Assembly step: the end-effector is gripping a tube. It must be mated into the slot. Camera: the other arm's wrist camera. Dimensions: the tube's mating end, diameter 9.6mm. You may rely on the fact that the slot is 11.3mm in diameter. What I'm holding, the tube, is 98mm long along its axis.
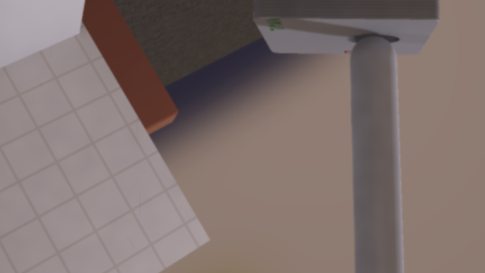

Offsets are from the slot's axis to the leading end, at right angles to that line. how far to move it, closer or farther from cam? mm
farther, 4 mm

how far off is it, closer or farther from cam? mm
closer, 4 mm

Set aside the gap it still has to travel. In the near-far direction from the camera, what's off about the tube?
It's too near the camera.

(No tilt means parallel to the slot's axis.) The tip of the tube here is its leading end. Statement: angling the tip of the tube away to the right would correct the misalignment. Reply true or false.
true
